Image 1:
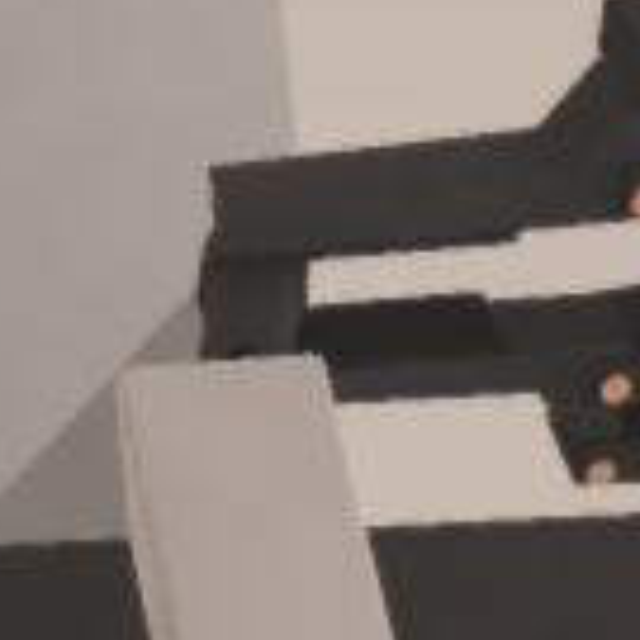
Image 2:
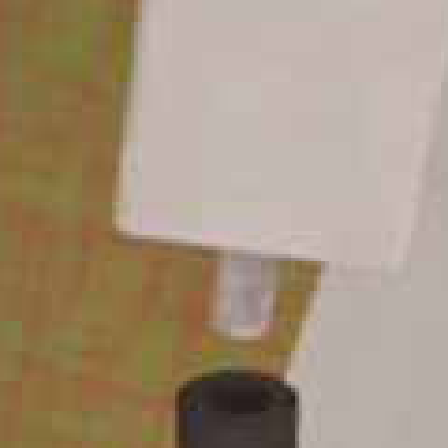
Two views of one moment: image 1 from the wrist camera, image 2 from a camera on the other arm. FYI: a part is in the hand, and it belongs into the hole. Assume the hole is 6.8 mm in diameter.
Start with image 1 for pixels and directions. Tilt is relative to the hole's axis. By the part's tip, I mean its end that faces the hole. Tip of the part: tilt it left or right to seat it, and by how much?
Right by 9°
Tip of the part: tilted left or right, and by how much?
Left by 9°
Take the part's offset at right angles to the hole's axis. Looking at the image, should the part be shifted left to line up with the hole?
No
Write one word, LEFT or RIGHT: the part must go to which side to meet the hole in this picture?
RIGHT
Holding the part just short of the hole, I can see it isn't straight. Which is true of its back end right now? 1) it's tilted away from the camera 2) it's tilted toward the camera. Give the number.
2
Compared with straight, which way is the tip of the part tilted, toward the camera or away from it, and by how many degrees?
Away from the camera, 9°
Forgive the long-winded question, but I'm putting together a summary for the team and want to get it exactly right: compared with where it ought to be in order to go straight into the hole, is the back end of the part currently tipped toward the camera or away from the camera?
Toward
